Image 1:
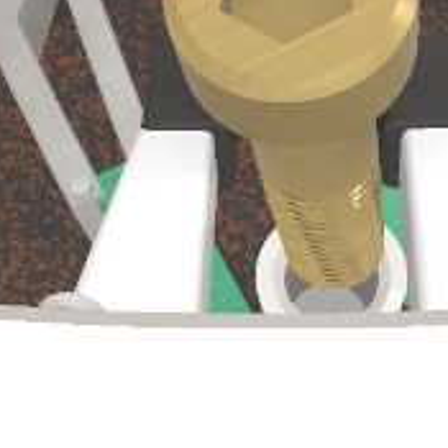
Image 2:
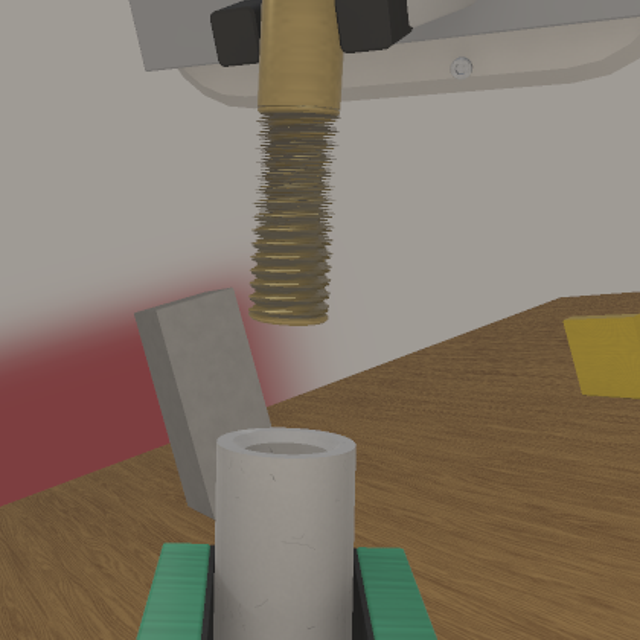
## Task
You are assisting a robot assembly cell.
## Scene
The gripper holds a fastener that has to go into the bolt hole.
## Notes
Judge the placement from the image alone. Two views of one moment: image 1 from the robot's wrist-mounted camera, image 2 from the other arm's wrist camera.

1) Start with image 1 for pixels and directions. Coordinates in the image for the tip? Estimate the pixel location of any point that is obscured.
(334, 244)
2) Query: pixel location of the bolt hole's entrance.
(331, 276)
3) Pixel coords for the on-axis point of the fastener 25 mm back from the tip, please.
(324, 185)
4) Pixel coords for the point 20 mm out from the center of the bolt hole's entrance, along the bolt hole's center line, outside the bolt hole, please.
(333, 250)
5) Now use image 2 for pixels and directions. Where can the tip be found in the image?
(288, 318)
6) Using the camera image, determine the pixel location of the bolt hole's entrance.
(286, 441)
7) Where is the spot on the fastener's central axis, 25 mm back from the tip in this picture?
(294, 188)
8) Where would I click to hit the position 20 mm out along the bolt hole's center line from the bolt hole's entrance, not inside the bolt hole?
(288, 338)
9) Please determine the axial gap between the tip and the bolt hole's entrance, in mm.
23.8
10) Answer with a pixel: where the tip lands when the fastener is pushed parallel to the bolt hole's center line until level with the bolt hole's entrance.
(285, 441)
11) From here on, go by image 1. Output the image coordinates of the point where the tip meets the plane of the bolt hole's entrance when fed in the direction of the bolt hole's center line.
(332, 275)
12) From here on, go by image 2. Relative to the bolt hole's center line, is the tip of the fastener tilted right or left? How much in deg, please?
2° left
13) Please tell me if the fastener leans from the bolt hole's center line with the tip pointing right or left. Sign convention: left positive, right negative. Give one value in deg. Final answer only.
2
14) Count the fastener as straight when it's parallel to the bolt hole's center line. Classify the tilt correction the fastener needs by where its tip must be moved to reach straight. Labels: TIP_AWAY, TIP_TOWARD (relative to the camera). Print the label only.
TIP_TOWARD
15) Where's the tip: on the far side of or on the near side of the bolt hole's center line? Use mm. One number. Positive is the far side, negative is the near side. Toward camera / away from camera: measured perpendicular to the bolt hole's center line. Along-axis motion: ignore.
0.0
